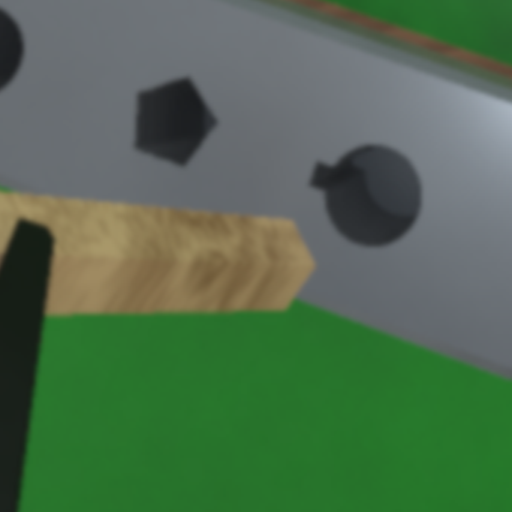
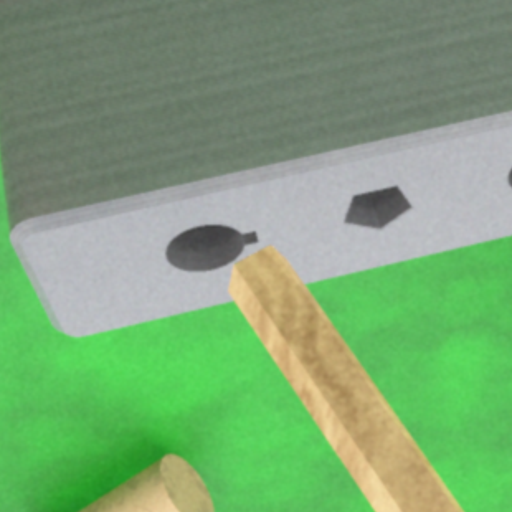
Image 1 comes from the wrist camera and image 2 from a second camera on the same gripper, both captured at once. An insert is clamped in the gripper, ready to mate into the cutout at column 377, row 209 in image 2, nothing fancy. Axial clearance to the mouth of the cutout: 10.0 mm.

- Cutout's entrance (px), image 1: [172, 121]
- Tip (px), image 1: [276, 263]
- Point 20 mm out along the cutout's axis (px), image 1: [114, 131]
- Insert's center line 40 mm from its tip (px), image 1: [22, 253]
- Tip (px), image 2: [255, 268]
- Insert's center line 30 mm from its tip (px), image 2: [386, 459]
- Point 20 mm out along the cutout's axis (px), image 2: [414, 336]
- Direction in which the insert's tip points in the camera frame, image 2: [-0.56, -0.72, 0.41]
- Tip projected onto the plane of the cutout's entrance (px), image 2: [240, 203]
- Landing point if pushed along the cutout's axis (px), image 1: [295, 250]
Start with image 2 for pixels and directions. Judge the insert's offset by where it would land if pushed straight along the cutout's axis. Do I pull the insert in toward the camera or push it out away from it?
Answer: Push it out away from the camera, 8.3 mm.
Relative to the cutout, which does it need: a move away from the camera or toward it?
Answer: away
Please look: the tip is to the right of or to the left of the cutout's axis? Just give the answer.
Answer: Left
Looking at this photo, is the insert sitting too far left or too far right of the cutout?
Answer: It's sitting too far left.
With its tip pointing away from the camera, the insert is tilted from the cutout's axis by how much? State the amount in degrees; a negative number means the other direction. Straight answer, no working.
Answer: -3
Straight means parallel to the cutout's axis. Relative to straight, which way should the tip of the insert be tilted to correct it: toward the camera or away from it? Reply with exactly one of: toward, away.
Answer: away
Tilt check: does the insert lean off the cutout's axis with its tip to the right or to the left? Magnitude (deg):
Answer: Left, 18°
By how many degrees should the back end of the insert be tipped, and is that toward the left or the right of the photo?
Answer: 18°, toward the left.
